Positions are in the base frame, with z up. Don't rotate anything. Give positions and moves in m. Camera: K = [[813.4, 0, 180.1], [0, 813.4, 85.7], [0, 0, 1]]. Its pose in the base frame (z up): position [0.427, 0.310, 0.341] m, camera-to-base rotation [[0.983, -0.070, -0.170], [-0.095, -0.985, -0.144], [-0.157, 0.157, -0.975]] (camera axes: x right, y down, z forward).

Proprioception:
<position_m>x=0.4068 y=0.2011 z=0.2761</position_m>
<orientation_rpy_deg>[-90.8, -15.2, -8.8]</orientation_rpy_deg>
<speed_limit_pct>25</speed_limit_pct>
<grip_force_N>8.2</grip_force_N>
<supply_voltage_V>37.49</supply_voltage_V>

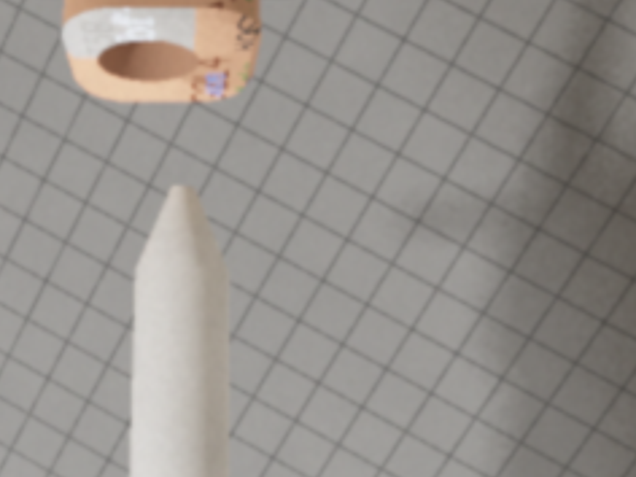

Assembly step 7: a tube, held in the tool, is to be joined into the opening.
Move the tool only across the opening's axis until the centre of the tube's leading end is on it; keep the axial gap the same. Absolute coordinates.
x=0.4035 y=0.2048 z=0.2821
